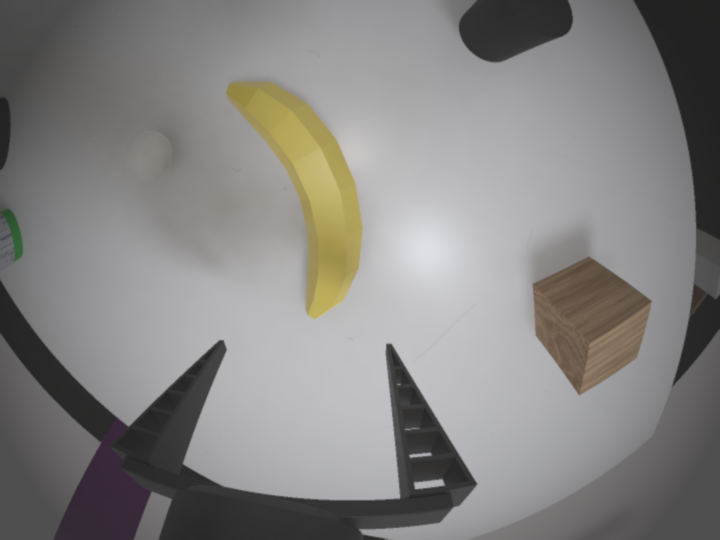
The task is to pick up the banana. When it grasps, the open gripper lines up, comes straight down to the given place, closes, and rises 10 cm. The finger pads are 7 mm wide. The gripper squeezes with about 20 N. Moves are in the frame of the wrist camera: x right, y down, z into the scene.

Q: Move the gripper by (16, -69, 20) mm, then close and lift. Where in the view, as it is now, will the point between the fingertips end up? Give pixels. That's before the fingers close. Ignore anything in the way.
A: (334, 219)

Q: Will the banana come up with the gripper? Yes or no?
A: Yes

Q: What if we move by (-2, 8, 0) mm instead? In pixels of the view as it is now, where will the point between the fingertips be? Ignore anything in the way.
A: (298, 363)

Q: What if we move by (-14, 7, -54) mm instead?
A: (236, 405)

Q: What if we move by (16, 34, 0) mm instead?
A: (334, 408)

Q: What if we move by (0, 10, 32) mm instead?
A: (312, 349)

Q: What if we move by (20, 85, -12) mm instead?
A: (342, 490)

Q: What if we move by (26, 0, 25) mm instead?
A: (354, 338)

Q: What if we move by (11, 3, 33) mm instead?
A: (329, 339)
